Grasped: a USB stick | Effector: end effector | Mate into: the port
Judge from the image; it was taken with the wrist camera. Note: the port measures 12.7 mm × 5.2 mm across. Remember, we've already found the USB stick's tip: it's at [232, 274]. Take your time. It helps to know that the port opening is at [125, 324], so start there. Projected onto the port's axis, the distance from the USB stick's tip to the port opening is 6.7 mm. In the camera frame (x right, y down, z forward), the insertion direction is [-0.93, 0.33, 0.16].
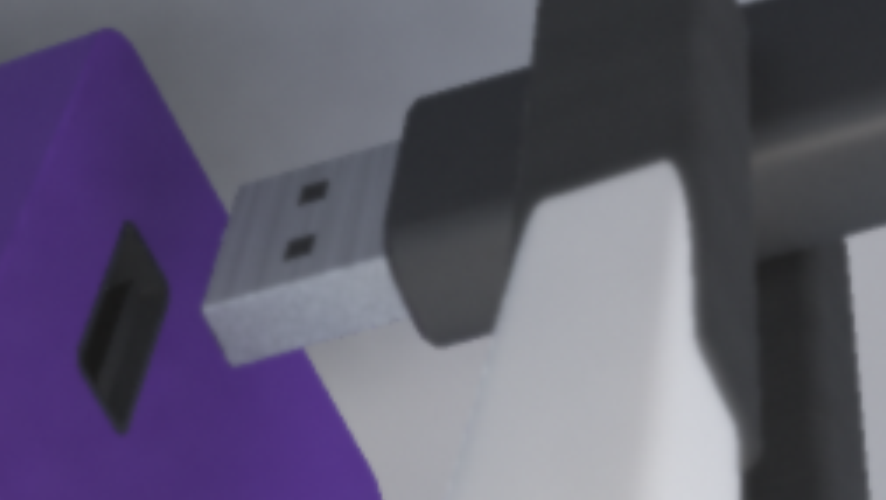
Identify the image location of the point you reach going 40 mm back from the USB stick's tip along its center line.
[876, 92]
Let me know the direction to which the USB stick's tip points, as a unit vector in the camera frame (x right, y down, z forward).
[-0.94, 0.30, 0.14]
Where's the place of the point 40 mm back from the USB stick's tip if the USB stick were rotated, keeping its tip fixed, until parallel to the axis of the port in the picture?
[867, 71]
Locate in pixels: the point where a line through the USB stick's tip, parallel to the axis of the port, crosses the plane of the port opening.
[132, 306]
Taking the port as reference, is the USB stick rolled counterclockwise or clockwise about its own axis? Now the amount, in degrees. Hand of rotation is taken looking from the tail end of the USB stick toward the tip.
0°
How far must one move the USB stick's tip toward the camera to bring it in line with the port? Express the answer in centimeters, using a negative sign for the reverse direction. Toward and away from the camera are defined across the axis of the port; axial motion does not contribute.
0.1
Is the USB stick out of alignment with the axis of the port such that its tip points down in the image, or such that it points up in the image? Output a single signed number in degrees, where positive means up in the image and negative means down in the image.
2
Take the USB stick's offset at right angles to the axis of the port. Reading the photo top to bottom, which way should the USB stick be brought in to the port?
Toward the bottom
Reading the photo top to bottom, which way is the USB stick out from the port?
Toward the top
